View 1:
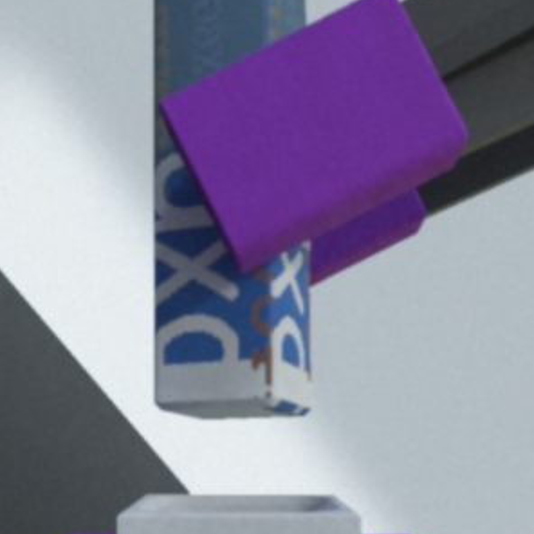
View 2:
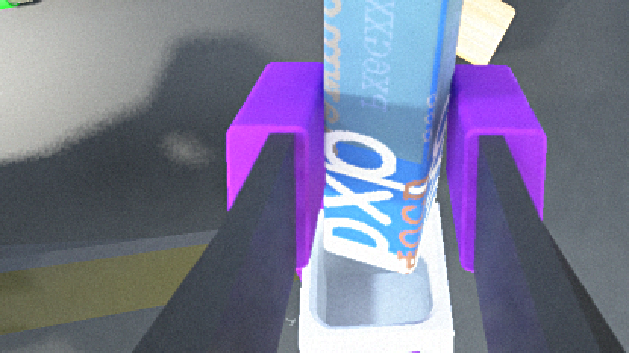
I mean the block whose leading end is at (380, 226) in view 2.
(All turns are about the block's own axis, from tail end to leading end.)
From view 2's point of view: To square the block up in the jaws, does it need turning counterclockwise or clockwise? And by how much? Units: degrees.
16° counterclockwise

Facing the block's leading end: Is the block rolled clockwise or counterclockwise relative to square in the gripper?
Counterclockwise
